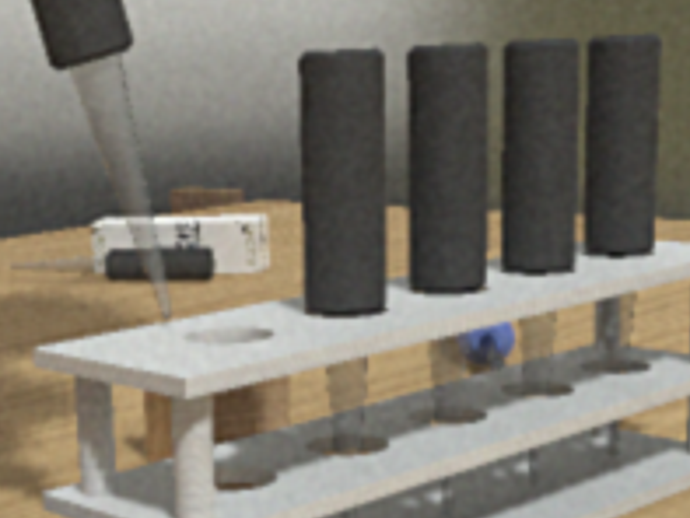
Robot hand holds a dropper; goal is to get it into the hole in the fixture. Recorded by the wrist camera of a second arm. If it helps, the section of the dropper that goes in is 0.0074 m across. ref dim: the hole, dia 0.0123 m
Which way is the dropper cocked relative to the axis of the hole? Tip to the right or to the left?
right
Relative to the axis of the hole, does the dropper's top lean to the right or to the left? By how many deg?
13 degrees left
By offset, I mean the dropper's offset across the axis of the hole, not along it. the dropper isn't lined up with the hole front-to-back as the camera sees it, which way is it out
back, away from the camera
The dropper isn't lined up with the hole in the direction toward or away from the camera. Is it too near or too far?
Too far
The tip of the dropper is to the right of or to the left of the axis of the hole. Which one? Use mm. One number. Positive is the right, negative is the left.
-8.2
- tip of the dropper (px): (168, 316)
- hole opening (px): (228, 335)
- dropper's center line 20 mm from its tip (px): (128, 179)
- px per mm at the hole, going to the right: 7.4
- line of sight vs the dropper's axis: 79 degrees
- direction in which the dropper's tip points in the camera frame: [0.28, 0.93, 0.25]
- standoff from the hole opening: 1.3 mm
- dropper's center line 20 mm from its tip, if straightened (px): (161, 173)
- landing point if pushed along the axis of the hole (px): (168, 325)
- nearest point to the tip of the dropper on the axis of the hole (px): (228, 325)
